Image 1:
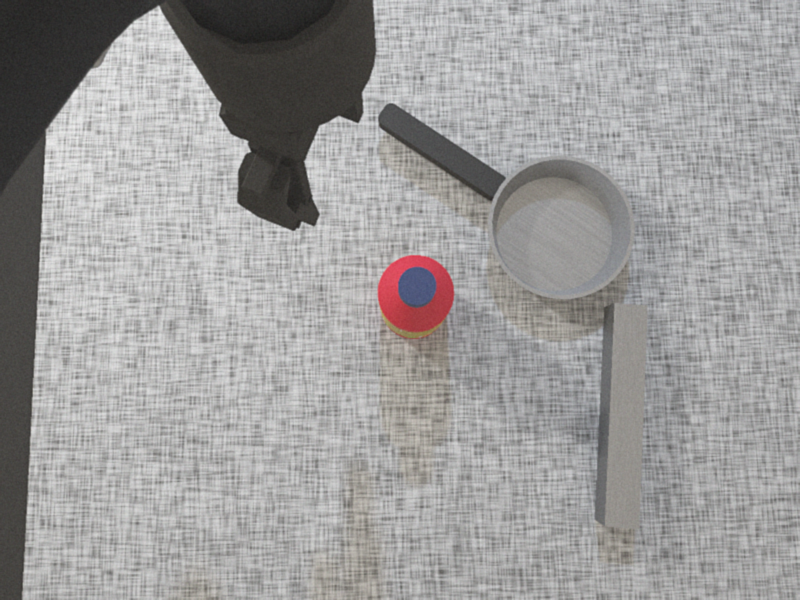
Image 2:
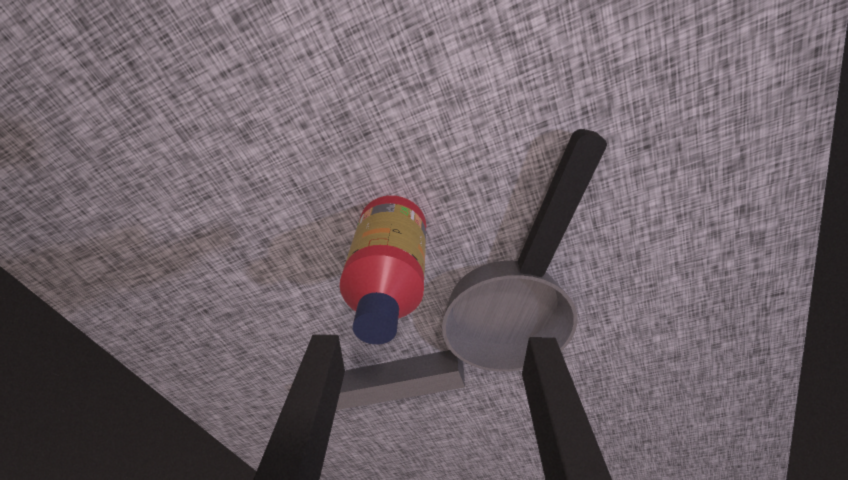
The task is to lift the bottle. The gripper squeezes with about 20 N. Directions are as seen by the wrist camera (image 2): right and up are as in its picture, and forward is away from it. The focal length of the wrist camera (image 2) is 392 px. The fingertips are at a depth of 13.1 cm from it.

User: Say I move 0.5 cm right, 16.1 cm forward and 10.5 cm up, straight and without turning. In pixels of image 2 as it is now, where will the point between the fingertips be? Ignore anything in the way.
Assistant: [434, 150]

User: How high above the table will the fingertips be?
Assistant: 2.1 cm

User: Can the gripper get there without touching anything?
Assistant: Yes.
